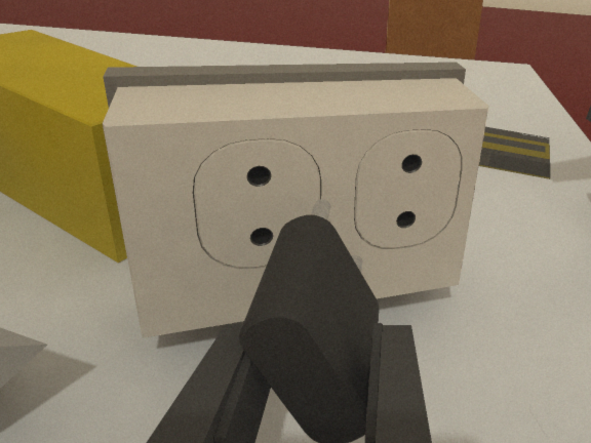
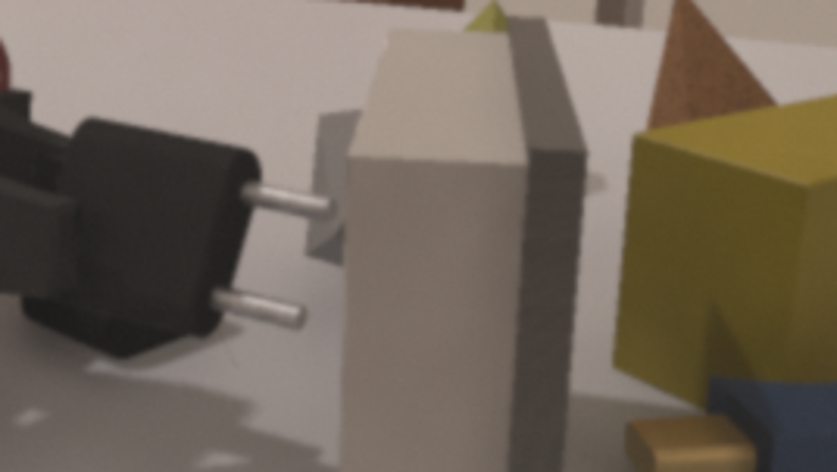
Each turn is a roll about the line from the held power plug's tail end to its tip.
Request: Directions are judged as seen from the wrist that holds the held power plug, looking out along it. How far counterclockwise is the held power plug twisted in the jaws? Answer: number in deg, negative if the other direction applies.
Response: 25
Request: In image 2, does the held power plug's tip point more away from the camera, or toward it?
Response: toward
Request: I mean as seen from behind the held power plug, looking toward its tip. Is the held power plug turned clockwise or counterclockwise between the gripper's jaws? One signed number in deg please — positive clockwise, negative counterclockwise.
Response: -25
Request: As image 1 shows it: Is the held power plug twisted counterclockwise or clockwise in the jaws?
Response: counterclockwise
